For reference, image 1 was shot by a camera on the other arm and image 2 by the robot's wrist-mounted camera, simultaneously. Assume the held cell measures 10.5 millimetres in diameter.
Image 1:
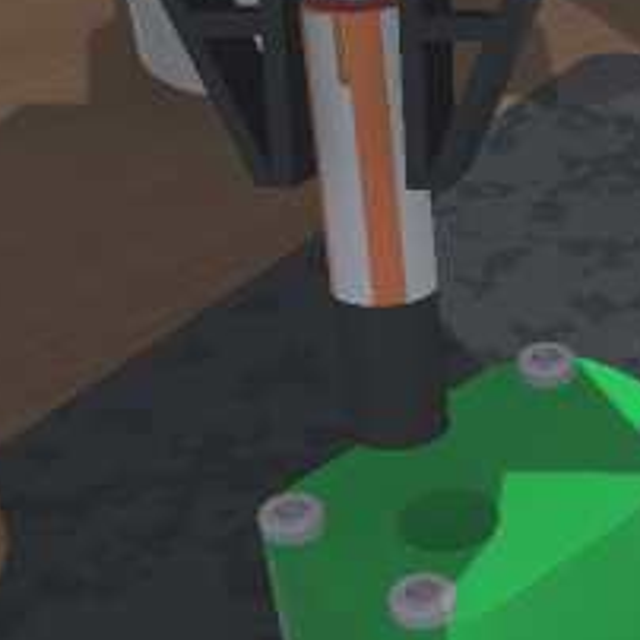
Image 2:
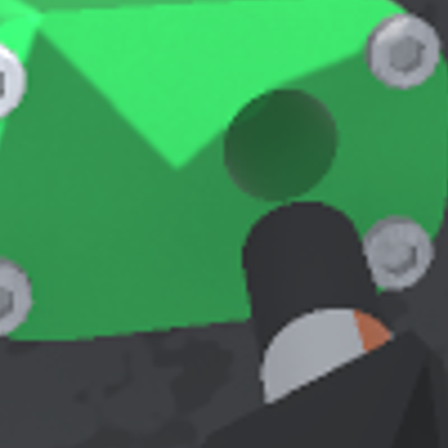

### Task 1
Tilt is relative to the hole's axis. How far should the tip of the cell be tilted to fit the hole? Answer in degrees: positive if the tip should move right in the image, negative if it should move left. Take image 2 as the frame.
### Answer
-8°
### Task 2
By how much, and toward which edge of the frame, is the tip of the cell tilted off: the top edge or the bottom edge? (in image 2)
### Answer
8° toward the top edge
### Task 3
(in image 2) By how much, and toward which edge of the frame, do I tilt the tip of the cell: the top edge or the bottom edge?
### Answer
8° toward the bottom edge
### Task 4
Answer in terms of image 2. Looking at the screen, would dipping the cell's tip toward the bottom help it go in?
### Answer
Yes
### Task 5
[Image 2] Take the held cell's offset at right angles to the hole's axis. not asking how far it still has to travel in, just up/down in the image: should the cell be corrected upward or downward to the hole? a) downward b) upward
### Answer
b
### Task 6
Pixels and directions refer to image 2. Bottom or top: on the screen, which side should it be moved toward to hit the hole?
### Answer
top
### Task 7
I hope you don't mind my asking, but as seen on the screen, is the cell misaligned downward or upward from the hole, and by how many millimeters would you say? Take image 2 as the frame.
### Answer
Downward, 6.7 mm
